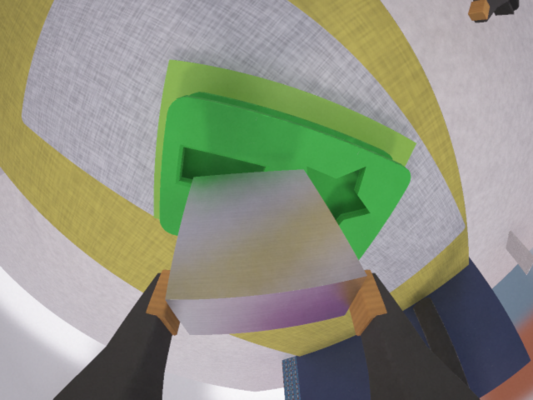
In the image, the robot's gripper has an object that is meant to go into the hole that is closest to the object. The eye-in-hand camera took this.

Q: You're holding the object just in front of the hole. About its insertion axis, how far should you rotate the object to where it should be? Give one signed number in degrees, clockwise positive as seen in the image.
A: +16.7°
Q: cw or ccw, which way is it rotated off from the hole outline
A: ccw
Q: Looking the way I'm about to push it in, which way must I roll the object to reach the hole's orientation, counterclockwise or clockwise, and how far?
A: Clockwise, 16.7°.
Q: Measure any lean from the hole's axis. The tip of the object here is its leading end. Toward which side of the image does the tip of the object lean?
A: Left
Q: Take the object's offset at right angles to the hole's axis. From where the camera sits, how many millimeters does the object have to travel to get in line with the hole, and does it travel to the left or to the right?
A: 19.5 mm, to the left
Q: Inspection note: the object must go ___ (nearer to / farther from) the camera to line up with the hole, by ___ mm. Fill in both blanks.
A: Farther from, 10.6 mm
